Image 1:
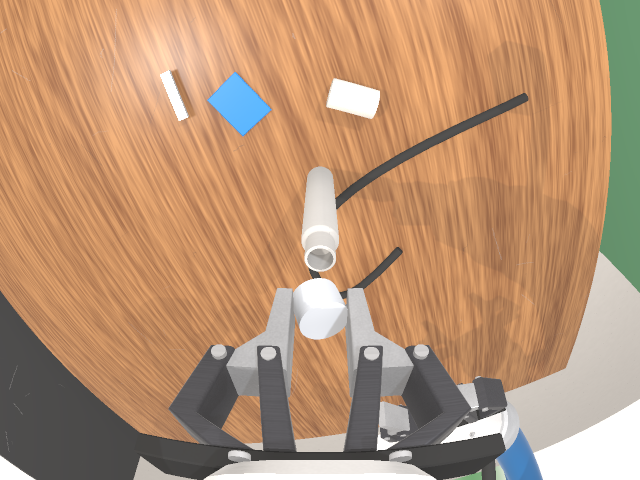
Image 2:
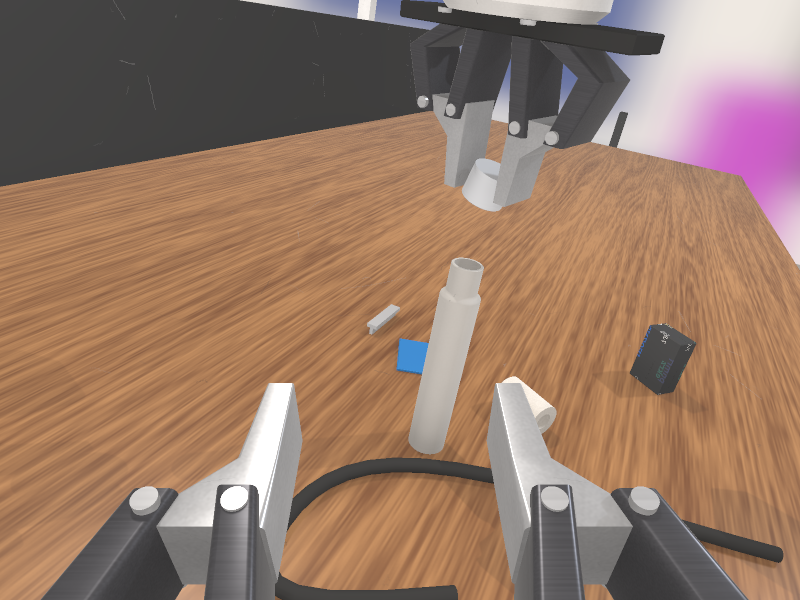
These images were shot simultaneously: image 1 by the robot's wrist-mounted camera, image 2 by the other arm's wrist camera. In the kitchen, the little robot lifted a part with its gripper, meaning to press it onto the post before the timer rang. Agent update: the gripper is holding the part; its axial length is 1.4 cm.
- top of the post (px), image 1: [320, 259]
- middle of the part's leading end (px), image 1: [314, 296]
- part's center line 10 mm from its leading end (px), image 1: [321, 314]
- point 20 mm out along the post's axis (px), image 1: [320, 287]
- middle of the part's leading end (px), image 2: [481, 198]
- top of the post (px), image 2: [467, 264]
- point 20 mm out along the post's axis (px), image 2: [477, 221]
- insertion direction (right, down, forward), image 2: [-0.15, 0.88, 0.45]
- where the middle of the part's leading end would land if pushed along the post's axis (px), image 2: [466, 261]
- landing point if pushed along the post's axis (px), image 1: [315, 254]
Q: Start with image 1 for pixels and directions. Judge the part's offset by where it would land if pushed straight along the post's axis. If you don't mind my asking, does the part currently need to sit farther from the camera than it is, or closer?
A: farther
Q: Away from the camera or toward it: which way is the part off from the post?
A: toward
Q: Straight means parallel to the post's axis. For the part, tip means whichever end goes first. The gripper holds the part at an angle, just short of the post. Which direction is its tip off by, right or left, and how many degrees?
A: Left, 17 degrees
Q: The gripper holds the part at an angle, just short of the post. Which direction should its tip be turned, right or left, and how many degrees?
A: Right, 17 degrees
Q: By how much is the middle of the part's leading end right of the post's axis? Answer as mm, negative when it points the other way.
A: -2
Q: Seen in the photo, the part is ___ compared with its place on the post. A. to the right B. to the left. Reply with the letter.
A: B
